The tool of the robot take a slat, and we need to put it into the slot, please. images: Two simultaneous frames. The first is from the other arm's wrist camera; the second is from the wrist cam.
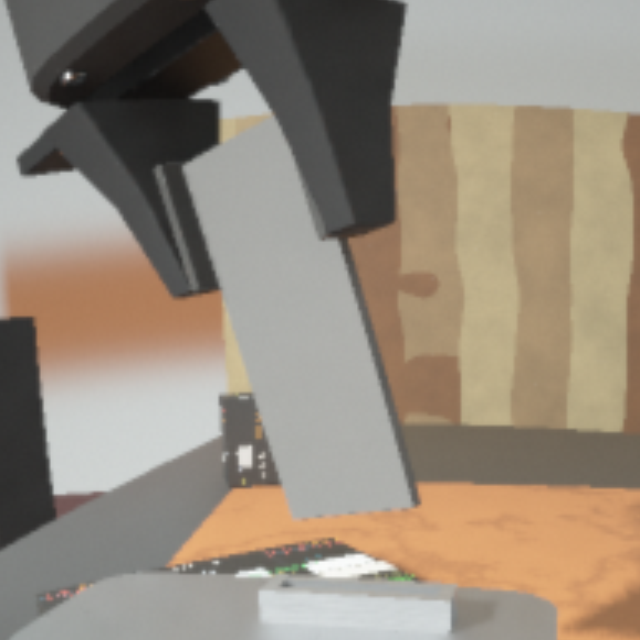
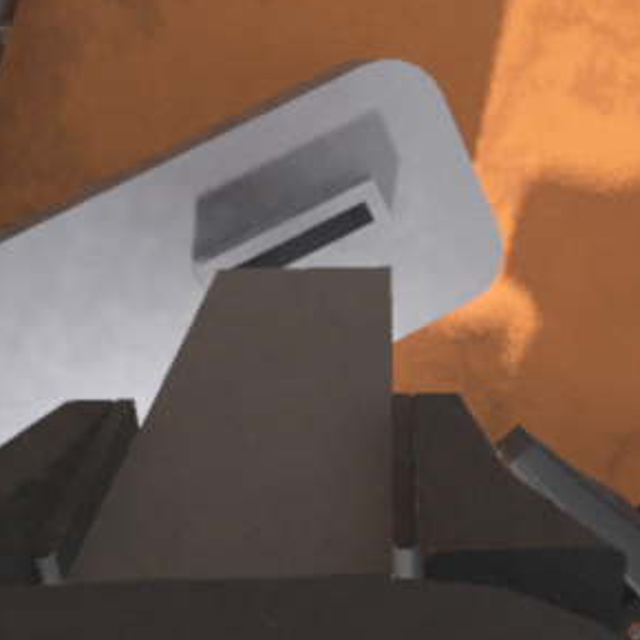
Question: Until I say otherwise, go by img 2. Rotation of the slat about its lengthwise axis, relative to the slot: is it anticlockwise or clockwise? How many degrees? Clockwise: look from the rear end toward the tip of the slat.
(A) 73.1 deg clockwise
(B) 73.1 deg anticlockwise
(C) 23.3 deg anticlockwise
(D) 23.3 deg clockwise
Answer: D
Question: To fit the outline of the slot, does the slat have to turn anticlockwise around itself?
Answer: Yes
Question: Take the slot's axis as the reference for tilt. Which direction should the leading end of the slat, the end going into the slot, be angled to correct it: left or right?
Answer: left
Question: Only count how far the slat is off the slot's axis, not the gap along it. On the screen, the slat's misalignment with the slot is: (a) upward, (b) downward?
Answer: (b) downward
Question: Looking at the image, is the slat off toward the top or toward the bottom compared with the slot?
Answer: It's off toward the bottom of the image.
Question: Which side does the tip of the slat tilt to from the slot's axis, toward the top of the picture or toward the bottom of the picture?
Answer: Up
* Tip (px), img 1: (353, 512)
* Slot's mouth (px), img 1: (358, 586)
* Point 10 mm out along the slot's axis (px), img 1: (357, 540)
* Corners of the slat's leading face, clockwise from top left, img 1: (292, 520), (300, 516), (421, 504), (413, 508)
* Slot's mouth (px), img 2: (295, 248)
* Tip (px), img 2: (305, 274)
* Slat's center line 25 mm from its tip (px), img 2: (291, 335)
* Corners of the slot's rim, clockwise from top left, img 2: (214, 276), (365, 200), (375, 221), (225, 297)
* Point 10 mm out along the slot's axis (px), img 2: (300, 259)
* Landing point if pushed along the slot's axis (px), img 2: (297, 254)
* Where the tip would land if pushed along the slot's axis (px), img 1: (355, 588)
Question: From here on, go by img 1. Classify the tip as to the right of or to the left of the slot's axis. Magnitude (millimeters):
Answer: 0.6 mm left
